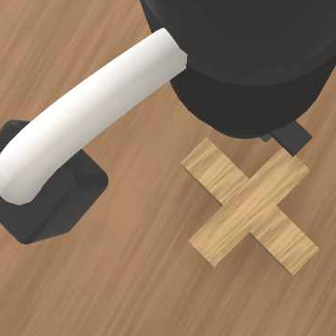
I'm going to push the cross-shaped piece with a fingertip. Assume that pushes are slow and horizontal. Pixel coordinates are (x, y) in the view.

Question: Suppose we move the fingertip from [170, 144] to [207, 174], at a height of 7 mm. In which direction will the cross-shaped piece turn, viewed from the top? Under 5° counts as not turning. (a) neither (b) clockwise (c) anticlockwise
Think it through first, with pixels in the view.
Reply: In the view, it goes mostly right.
The center of mass is at [248, 207].
The push's line passes through the center of mass.
Pushing right, through the center of mass, slides it with almost no turn.
Answer: a
